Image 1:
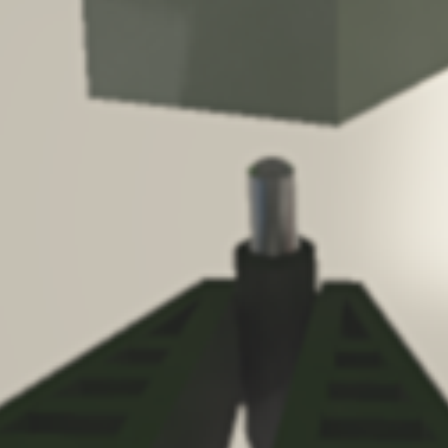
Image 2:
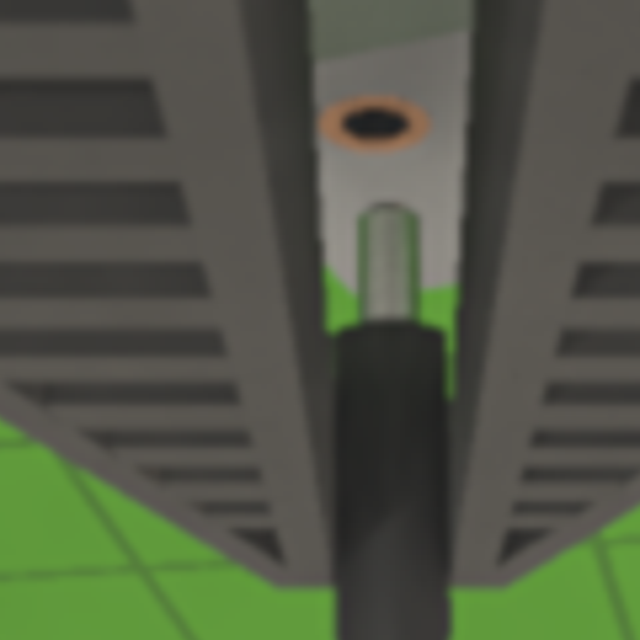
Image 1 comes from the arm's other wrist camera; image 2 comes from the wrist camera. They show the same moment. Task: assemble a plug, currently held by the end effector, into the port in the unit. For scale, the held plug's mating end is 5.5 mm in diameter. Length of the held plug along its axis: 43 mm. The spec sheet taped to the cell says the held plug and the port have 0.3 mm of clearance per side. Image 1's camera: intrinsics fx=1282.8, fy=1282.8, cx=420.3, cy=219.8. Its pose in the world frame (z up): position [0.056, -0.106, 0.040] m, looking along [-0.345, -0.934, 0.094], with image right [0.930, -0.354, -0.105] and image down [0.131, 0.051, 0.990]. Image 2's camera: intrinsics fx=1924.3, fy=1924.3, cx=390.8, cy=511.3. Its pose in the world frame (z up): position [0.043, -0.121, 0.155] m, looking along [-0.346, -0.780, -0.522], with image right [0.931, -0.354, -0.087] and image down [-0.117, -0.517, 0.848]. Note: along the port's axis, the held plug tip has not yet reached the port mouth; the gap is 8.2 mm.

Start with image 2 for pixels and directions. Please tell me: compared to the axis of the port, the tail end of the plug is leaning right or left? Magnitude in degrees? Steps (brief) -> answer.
Tip at (388, 210)
30 mm back along its center line: (391, 559)
If it were straight, that would be at (388, 548)
The difference has a component of 4.0 px right
At about 12.39 px/mm, that's 4.0 / 12.39 = 0.3 mm
Its tail end leans asin(0.3 / 30) = 1° that way, so its tip points left
Answer: right, 1°
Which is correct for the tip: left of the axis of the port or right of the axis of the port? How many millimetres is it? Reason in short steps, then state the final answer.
Tip at (388, 210), port at (375, 124)
Gap along the axis ≈ 8.2 mm
Pushed straight in, it lands at (388, 125)
Its miss has a component of 13.2 px right
Scale that way ≈ 11.62 px/mm
Offset = 13.2 / 11.62 = 1.1 mm
Answer: right, 1.1 mm
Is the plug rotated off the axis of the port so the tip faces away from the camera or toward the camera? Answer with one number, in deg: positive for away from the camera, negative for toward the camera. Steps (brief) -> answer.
Tip at (388, 210)
30 mm back along its center line: (391, 559)
If it were straight, that would be at (388, 548)
The difference has a component of 15.0 px away from the camera
At about 3.72 px/mm, that's 15.0 / 3.72 = 4.0 mm
Its tail end leans asin(4.0 / 30) = 8° that way, so its tip points toward the camera
Answer: -8
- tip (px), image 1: (270, 163)
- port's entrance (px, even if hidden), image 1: (258, 91)
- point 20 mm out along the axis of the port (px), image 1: (262, 262)
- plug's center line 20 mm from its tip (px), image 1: (278, 318)
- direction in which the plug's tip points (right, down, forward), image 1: [0.01, -0.90, -0.44]
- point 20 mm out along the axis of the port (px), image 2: (374, 337)
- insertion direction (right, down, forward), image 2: [0.00, -0.95, 0.32]
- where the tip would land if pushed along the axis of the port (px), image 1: (269, 91)
